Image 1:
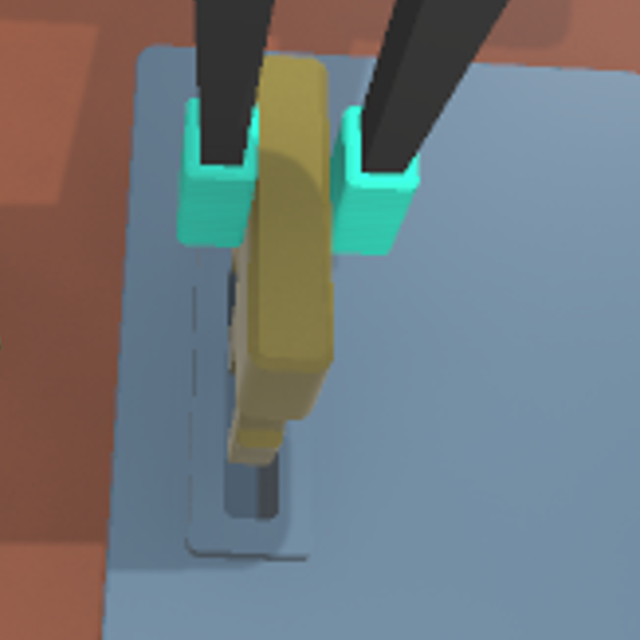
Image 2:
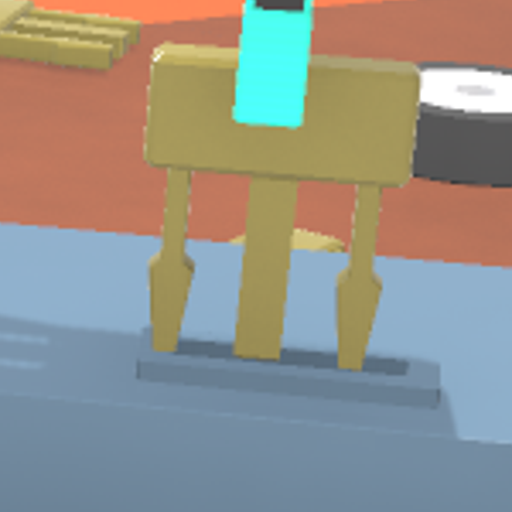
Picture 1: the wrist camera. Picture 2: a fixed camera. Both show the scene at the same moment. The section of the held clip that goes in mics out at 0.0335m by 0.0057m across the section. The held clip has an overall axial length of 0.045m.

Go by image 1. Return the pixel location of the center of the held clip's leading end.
[250, 353]
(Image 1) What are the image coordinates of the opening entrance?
[252, 387]
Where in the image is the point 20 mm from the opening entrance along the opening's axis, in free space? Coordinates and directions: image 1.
[268, 329]
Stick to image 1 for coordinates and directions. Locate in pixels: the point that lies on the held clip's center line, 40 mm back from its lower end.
[285, 218]
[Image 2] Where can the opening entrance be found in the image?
[288, 357]
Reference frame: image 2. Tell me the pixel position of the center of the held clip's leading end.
[256, 353]
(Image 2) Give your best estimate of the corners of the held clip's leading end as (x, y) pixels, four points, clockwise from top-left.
[154, 337], [361, 357], [361, 370], [152, 350]
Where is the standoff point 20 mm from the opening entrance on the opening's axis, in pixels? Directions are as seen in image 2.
[302, 227]
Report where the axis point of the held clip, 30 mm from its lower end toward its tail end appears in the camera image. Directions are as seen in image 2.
[276, 157]
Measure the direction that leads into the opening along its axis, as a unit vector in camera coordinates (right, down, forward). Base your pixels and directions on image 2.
[-0.03, 0.93, 0.36]
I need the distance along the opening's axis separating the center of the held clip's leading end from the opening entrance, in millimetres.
0.2 mm
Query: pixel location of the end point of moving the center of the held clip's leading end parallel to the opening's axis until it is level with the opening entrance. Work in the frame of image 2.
[256, 354]
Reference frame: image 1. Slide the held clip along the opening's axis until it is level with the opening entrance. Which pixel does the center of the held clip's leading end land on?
[250, 354]
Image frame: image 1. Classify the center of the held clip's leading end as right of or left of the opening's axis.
left
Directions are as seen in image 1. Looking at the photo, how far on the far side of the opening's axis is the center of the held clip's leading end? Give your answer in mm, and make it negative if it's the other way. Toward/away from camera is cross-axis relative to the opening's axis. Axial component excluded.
+4.4
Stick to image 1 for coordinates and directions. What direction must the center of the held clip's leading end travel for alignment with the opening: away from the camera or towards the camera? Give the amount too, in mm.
towards, 4.4 mm
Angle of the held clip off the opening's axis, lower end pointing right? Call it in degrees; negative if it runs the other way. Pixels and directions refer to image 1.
0
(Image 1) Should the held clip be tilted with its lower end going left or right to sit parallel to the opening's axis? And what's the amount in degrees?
0°
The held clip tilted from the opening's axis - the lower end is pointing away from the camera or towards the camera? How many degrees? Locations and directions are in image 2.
0°
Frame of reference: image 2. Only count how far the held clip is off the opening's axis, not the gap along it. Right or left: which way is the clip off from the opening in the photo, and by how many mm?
Left, 4.6 mm
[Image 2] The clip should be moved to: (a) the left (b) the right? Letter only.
b
